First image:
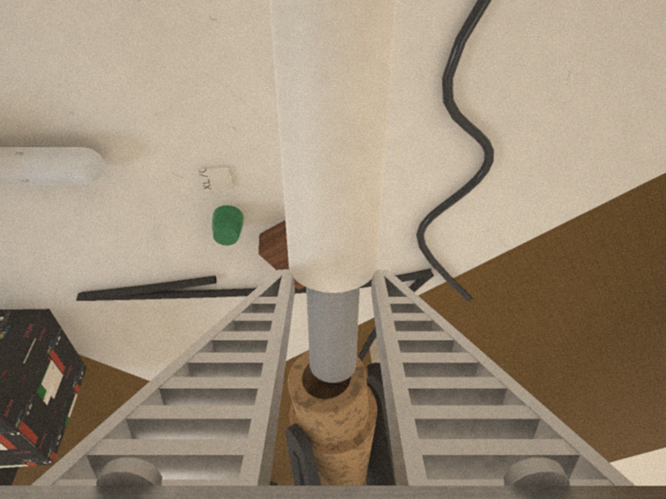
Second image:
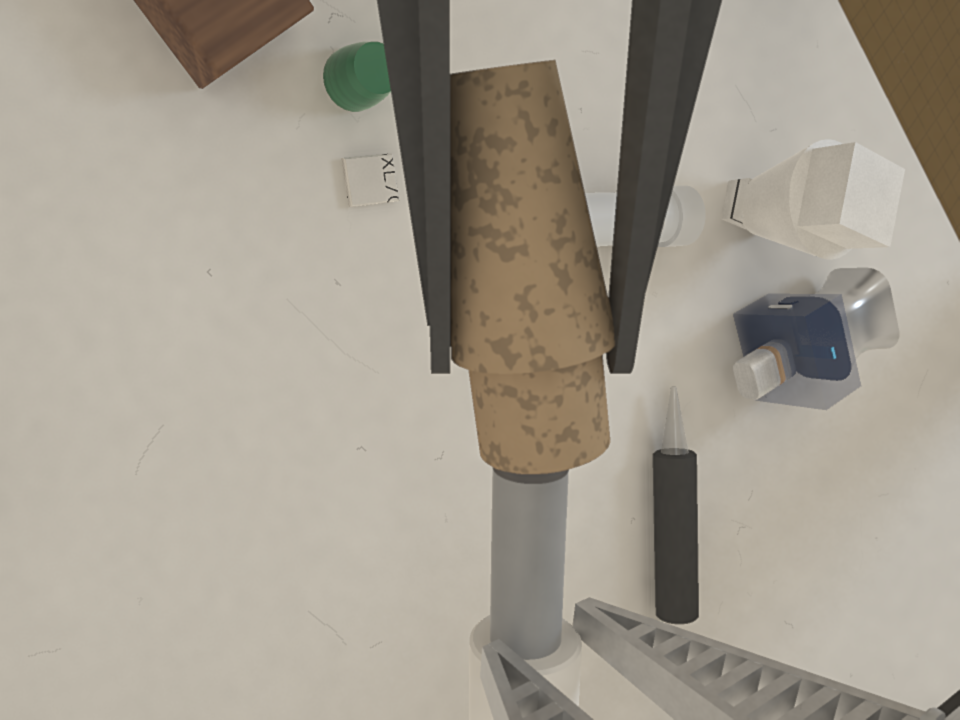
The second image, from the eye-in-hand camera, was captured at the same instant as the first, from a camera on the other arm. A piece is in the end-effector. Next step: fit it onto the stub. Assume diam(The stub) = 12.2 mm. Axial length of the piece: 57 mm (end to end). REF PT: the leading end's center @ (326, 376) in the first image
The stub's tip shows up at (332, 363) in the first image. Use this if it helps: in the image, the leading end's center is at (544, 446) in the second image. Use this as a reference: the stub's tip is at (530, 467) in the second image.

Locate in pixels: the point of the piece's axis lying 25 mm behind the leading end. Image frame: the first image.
(335, 424)
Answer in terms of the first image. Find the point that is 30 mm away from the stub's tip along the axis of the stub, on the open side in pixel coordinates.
(332, 430)
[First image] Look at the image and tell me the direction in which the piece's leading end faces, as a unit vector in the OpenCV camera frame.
[-0.10, -0.77, -0.63]
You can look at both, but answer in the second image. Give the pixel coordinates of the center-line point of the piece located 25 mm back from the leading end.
(527, 293)
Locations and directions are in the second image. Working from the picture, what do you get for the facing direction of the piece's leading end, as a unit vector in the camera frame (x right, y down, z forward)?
[0.13, 0.95, 0.29]
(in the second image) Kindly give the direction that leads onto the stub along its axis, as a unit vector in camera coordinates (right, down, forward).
[-0.01, 0.95, 0.31]
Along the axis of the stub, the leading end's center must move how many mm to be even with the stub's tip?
3.6 mm
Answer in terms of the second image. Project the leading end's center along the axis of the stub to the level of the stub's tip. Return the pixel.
(544, 467)
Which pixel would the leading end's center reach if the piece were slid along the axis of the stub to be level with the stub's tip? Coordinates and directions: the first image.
(326, 367)
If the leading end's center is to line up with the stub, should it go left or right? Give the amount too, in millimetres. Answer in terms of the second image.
2.1 mm left
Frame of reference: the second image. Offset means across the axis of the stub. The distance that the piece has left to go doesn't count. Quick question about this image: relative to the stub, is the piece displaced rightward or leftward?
It's displaced rightward.
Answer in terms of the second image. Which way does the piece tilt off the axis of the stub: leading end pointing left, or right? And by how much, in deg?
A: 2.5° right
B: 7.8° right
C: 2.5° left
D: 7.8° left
B
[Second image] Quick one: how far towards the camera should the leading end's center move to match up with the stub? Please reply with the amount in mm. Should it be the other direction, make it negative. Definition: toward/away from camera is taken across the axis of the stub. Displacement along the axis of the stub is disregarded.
0.2
